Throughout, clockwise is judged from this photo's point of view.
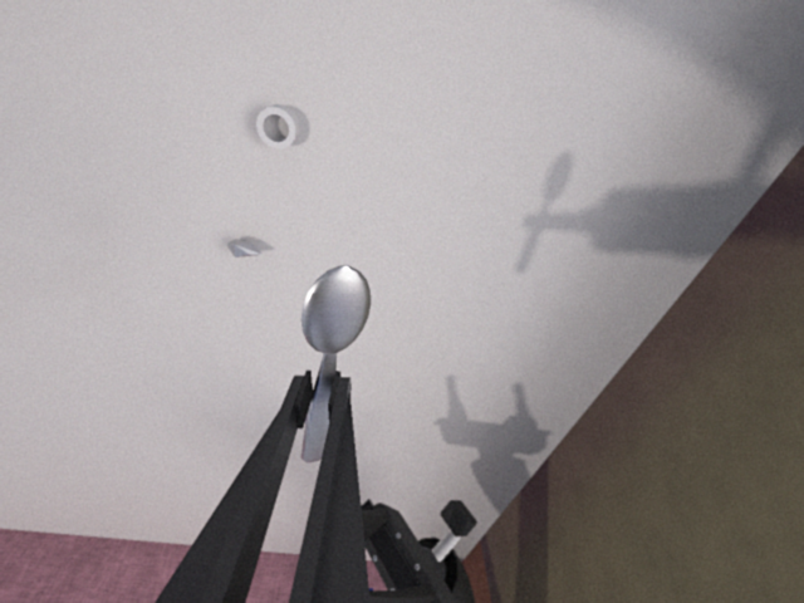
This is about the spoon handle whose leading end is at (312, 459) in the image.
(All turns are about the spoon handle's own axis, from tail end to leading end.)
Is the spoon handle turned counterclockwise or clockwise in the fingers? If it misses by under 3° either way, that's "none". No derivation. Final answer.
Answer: Counterclockwise
